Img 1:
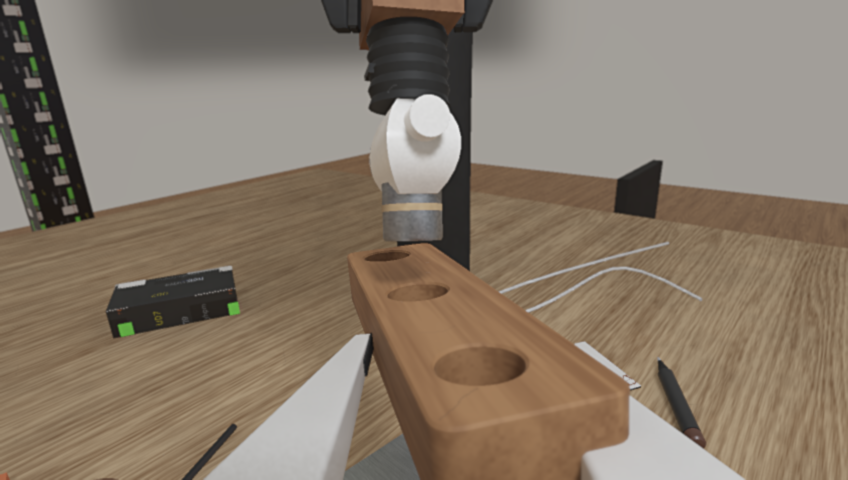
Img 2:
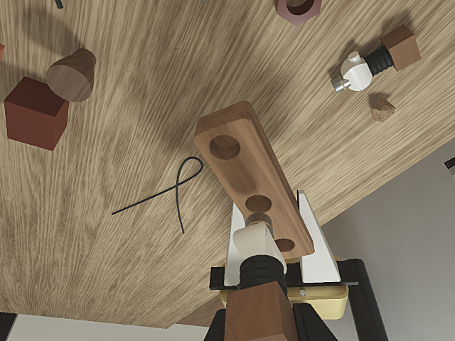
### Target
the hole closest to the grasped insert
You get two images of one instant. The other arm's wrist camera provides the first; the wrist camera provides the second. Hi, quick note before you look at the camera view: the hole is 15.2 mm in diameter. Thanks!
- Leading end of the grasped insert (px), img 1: x=413, y=240
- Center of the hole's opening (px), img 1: x=417, y=290
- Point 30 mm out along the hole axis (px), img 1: x=406, y=170
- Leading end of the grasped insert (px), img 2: x=258, y=222
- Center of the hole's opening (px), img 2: x=258, y=204
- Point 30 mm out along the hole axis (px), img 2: x=259, y=249
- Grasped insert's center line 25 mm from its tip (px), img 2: x=260, y=257
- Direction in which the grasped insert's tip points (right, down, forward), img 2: [0.05, -0.51, 0.86]
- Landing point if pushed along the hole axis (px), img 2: x=258, y=204
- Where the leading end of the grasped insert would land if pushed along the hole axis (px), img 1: x=417, y=290

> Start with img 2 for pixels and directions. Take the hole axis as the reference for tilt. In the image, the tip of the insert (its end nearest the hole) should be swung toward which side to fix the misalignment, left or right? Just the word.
right

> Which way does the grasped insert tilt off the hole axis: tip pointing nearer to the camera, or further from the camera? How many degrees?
11° further

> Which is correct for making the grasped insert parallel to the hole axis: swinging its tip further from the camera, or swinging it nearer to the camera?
Nearer
